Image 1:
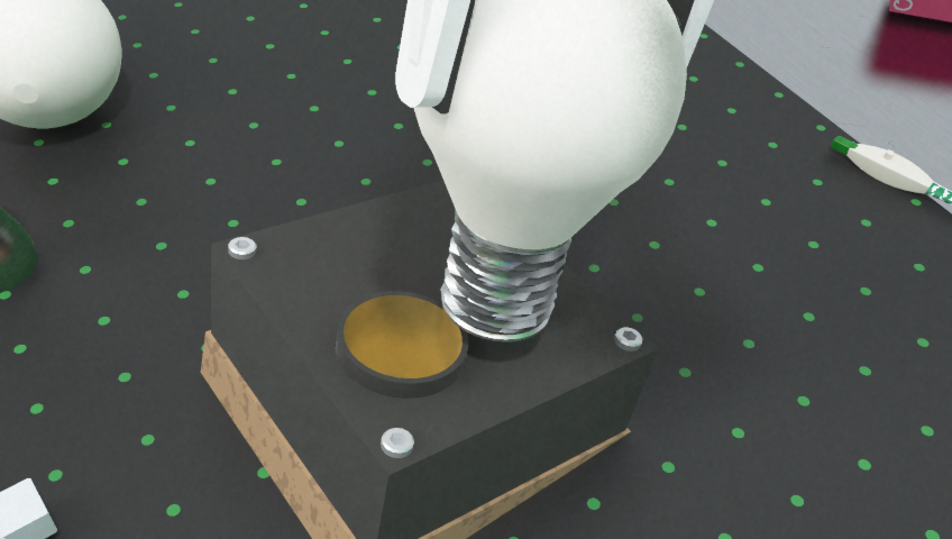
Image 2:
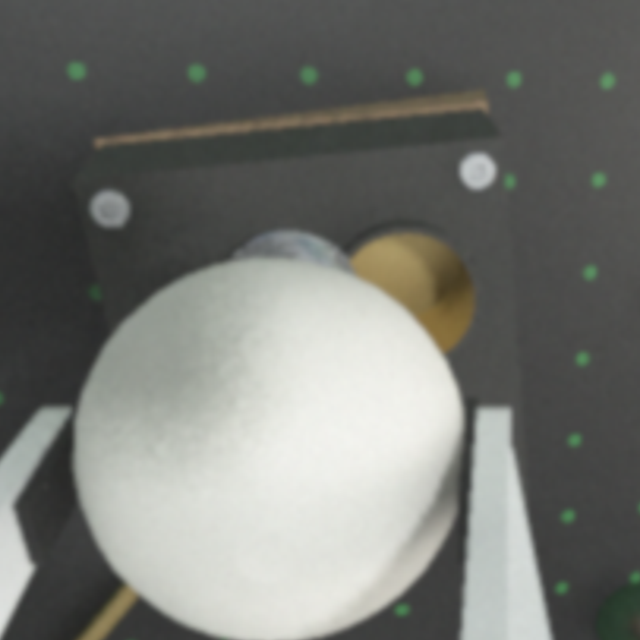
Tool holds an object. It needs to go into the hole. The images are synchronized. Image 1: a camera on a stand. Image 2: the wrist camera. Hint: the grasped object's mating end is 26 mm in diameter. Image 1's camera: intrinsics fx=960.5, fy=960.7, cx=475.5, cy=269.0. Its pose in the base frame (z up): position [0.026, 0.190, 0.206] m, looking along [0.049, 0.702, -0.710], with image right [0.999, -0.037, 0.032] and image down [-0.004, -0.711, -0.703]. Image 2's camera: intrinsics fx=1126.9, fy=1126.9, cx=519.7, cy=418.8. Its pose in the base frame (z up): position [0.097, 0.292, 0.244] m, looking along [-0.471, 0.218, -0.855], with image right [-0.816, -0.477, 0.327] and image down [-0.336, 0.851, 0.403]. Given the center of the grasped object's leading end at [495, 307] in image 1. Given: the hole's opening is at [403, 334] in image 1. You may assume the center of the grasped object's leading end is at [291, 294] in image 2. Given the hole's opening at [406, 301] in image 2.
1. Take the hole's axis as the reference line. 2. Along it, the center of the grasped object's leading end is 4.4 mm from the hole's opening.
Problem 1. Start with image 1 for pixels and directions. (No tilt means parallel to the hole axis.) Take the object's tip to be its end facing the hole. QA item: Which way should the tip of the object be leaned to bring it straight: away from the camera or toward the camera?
The tip should be leaned 2.5° away from the camera.

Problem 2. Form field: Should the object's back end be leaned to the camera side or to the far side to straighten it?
The back end should be leaned 2.5° to the camera side.

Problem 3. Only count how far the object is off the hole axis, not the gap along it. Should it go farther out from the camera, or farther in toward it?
Farther in toward the camera, 10.5 mm.

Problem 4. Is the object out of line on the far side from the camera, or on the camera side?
On the far side from the camera, 10.5 mm.

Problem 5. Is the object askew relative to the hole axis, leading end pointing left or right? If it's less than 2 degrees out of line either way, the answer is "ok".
ok

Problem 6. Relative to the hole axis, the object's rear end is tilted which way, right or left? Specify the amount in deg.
left, 0.9 degrees
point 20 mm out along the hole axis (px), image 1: [415, 265]
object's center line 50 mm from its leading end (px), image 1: [539, 112]
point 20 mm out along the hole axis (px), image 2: [414, 339]
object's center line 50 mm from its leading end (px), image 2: [279, 423]
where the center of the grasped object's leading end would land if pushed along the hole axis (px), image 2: [291, 286]
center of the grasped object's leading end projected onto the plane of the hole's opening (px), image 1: [491, 321]

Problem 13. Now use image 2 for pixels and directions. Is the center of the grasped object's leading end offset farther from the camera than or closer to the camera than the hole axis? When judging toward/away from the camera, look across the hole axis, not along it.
closer
